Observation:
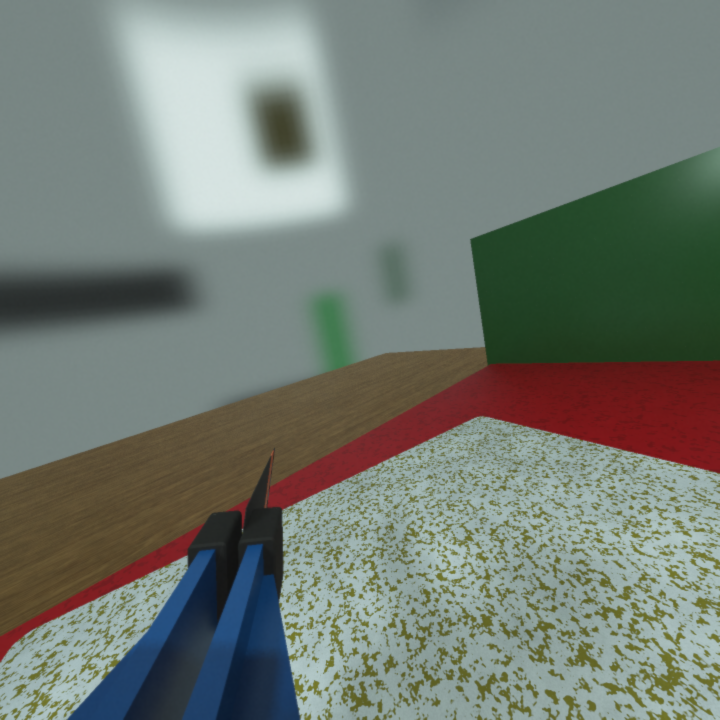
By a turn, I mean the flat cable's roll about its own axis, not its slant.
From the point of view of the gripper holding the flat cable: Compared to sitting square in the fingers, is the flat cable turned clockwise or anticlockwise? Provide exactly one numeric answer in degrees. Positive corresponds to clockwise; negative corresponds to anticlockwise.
9

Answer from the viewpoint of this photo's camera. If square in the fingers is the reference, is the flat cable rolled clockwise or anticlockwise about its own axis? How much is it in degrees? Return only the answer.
9° clockwise

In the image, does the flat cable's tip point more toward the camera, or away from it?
away

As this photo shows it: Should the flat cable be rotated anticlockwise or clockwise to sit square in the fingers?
anticlockwise
